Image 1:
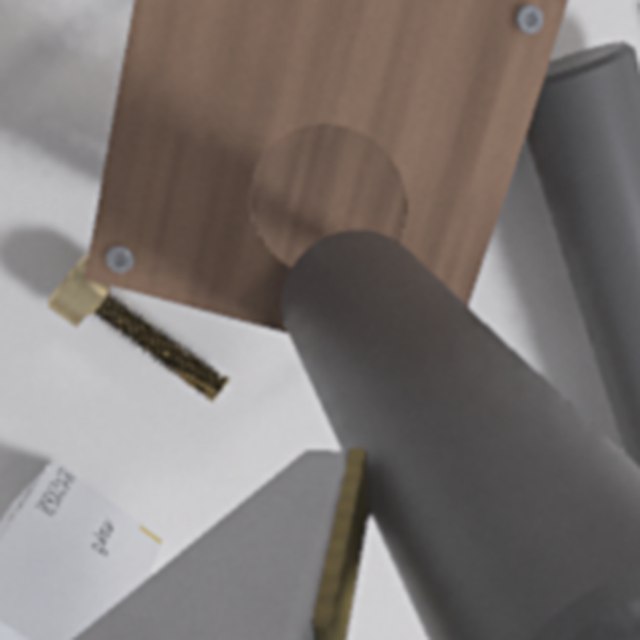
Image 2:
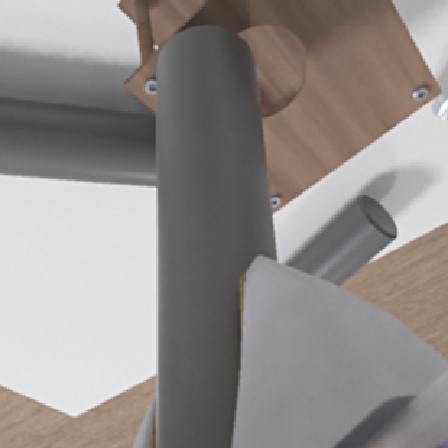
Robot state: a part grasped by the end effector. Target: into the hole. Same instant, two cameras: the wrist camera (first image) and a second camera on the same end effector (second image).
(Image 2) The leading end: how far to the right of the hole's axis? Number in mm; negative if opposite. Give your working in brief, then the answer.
Leading end at (206, 68), hole at (260, 75)
Gap along the axis ≈ 4.4 mm
Pushed straight in, it lands at (204, 60)
Its miss has a component of 50.1 px left
Scale that way ≈ 3.58 px/mm
Offset = 50.1 / 3.58 = 14.0 mm
Final answer: -14.0
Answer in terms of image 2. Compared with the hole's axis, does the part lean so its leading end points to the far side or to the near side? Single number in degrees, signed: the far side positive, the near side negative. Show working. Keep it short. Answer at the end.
Leading end at (206, 68)
50 mm back along its center line: (214, 213)
If it were straight, that would be at (236, 186)
The difference has a component of 21.6 px to the far side
At about 3.4 px/mm, that's 21.6 / 3.4 = 6.4 mm
Its tail end leans asin(6.4 / 50) = 7° that way, so its leading end points to the near side
Final answer: -7
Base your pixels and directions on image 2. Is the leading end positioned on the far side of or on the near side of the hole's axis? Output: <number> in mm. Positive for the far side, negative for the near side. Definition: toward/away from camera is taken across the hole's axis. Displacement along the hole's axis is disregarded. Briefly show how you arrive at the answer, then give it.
Leading end at (206, 68), hole at (260, 75)
Gap along the axis ≈ 4.4 mm
Pushed straight in, it lands at (204, 60)
Its miss has a component of 34.4 px to the near side
Scale that way ≈ 3.36 px/mm
Offset = 34.4 / 3.36 = 10.2 mm
Final answer: -10.2
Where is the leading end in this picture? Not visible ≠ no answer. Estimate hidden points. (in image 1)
(356, 302)
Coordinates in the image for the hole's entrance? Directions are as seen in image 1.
(329, 204)
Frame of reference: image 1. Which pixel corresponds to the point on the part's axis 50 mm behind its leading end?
(421, 394)
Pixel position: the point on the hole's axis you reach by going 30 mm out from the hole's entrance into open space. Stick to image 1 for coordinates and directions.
(323, 241)
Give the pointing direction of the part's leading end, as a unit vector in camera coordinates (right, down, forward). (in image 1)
[-0.32, -0.40, 0.86]
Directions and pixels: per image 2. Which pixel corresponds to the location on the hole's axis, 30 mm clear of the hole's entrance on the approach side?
(282, 136)
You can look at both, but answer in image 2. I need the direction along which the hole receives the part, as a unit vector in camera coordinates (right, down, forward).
[-0.14, -0.81, 0.57]
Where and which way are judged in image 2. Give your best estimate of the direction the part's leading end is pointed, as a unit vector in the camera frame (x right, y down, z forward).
[-0.05, -0.90, 0.44]
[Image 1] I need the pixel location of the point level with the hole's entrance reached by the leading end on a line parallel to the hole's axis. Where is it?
(356, 296)
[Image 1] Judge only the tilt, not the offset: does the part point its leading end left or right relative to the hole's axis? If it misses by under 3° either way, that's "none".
left
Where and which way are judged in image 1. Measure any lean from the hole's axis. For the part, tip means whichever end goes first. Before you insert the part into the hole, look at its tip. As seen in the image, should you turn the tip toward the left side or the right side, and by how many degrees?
The right side, 11 degrees
